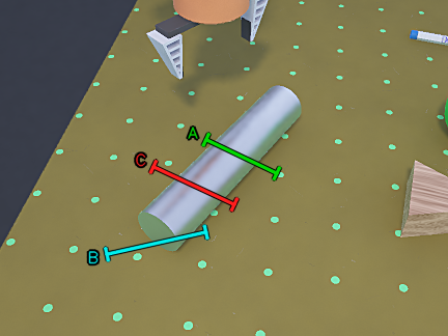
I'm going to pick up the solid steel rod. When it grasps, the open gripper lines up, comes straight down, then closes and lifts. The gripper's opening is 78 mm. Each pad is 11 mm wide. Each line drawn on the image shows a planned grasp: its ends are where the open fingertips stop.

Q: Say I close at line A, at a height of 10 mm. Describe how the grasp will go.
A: It swings in the fingers, since they grip too far from its center of mass.
